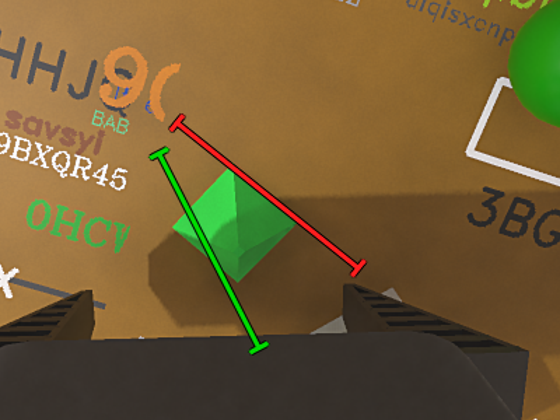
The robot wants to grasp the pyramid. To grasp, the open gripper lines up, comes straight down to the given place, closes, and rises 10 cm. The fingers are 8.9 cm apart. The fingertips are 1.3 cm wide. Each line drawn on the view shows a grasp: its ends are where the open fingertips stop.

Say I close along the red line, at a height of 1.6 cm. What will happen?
The fingers miss it, and close on air.
